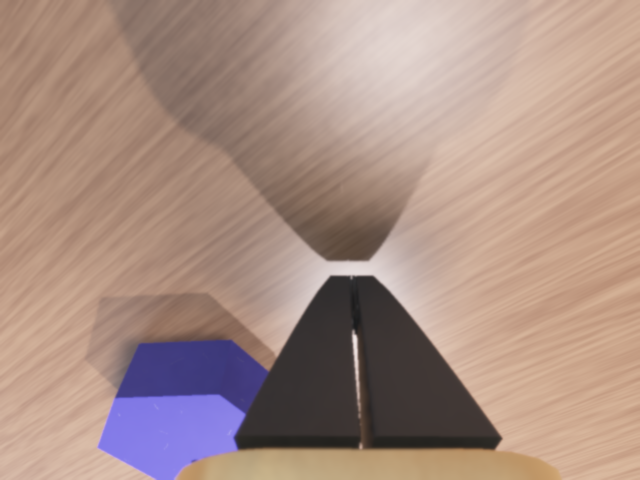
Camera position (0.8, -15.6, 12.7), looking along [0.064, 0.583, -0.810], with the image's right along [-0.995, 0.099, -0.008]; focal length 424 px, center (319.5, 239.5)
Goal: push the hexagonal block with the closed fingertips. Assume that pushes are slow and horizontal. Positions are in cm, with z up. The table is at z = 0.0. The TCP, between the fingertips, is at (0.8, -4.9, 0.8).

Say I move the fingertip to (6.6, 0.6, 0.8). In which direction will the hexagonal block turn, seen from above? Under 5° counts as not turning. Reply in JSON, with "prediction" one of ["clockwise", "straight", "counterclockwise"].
{"prediction": "straight"}

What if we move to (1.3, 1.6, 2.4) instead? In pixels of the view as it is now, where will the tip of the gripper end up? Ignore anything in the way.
(348, 420)

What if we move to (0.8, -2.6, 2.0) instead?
(356, 348)
